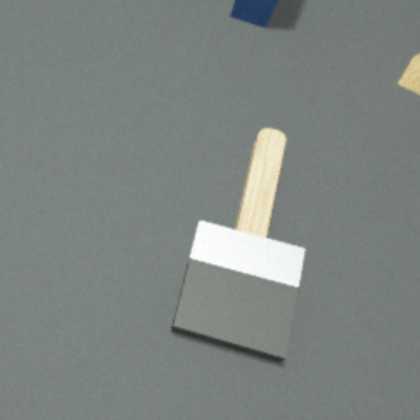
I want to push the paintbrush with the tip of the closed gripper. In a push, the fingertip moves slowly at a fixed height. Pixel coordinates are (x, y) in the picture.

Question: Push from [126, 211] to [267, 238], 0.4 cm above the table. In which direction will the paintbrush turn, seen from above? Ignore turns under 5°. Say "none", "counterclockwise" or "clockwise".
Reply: clockwise
